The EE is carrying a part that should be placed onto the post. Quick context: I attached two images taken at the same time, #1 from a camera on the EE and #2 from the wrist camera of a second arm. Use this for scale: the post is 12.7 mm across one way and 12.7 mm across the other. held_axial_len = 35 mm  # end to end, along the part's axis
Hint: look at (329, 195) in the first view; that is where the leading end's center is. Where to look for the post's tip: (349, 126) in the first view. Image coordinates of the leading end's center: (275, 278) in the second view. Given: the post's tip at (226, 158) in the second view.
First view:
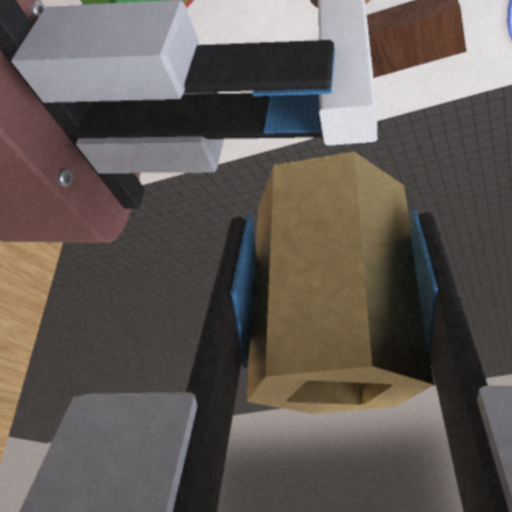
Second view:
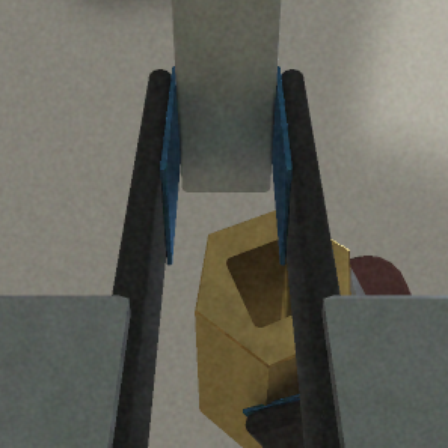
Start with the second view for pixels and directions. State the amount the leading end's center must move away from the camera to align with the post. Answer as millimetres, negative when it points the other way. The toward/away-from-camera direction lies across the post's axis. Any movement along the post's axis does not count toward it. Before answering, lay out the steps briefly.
The second view: leading end at (275, 278), post at (226, 158)
The first view: leading end at (329, 195), post at (349, 126)
Let g be the gap along the axis, d the offset away from the second view's camera, and s the offset to the right in the second view
s ≈ 8.4 mm
In the second view it looks 19.5 mm out along the axis: 0.66 g - 0.75 d + 0.05 s = 19.5
In the first view it looks -4.6 mm across the axis (right is positive): 1.0 d - 0.08 s = -4.6
Solving: g = 24.4 mm, d = -3.9 mm
=> 3.9
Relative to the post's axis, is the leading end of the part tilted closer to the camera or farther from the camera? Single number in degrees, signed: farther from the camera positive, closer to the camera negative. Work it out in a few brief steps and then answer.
Leading end at (275, 278)
30 mm back along its center line: (268, 367)
If it were straight, that would be at (268, 369)
The difference has a component of 2.0 px farther from the camera
At about 5.36 px/mm, that's 2.0 / 5.36 = 0.4 mm
Its tail end leans asin(0.4 / 30) = 1° that way, so its leading end points closer to the camera
=> -1
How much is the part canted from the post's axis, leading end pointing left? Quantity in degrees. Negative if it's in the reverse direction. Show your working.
Leading end at (275, 278)
30 mm back along its center line: (268, 367)
If it were straight, that would be at (268, 369)
The difference has a component of 0.3 px left
At about 5.23 px/mm, that's 0.3 / 5.23 = 0.1 mm
Its tail end leans asin(0.1 / 30) = 0° that way
=> 0
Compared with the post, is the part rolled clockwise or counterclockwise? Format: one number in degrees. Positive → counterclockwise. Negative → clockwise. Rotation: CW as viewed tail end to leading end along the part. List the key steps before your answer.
Across its leading end, its midline runs from (199, 308) to (345, 251)
Matched to the post, that would run from (194, 278) to (356, 279)
So it's rolled about 23° clockwise
=> -23
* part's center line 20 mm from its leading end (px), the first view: (333, 295)
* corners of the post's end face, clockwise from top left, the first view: (319, 109), (376, 104), (377, 141), (325, 145)
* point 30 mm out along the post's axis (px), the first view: (356, 240)
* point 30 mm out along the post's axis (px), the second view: (226, 274)
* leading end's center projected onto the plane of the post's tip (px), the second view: (282, 181)
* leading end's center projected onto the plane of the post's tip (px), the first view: (326, 103)
